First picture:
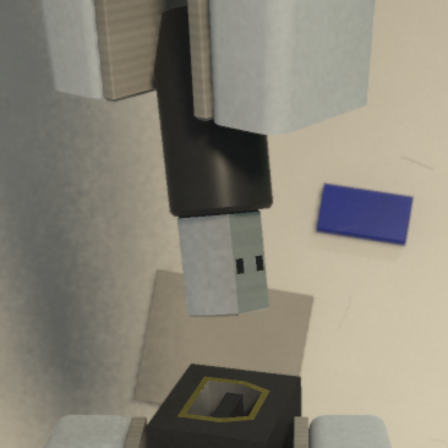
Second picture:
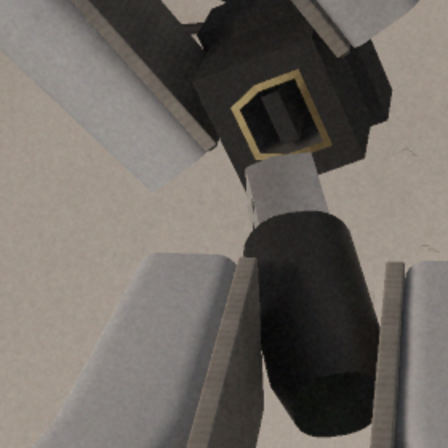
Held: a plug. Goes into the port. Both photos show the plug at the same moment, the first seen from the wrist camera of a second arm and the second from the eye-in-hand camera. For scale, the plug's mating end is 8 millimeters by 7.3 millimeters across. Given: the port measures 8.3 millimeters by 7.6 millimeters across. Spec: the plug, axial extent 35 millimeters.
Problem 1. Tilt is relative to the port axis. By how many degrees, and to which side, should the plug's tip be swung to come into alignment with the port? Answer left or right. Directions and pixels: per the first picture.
2 degrees, left
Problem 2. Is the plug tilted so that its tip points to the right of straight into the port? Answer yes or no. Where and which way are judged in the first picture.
yes
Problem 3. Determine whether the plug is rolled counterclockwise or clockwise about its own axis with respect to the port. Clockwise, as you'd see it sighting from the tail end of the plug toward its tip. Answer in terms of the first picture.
clockwise
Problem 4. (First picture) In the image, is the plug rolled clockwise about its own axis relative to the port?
yes
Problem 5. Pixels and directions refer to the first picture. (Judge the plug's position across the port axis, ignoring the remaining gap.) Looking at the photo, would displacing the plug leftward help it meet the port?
Yes
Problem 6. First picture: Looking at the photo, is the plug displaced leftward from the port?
No
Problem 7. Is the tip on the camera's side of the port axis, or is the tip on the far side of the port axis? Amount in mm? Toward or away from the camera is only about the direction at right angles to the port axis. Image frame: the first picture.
far side, 3.2 mm
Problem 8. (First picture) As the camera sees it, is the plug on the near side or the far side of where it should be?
the far side
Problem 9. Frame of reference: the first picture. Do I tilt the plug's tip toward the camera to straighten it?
No.
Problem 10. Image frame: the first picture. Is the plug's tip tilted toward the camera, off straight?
Yes.
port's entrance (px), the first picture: (226,400)
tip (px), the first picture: (232,312)
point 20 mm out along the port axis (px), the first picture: (216,251)
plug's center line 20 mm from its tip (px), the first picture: (215,143)
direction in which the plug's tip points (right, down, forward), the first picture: [0.09, 0.97, 0.22]
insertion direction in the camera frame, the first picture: [0.02, 0.83, 0.55]
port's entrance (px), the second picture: (279,120)
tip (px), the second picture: (278,183)
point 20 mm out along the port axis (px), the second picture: (256,190)
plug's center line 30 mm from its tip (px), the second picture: (328,370)
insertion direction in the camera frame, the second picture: [0.04, -0.50, 0.86]
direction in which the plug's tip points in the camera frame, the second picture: [-0.23, -0.68, 0.69]
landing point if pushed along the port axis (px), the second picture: (289,147)
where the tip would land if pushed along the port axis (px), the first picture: (236,387)
